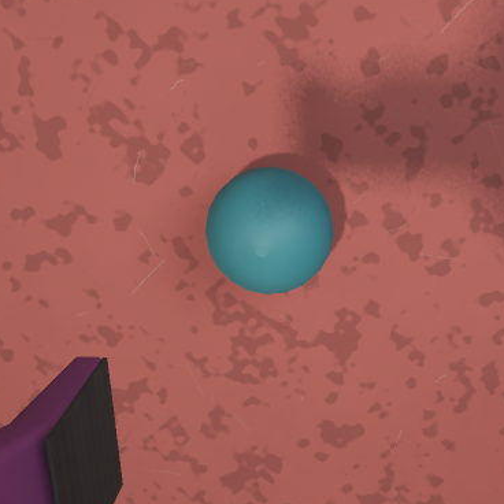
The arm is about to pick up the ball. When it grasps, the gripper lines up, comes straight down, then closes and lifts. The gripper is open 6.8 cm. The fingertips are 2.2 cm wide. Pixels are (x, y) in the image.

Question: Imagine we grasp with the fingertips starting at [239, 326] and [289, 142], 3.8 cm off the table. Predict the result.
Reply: It slips out of the fingers as they lift.
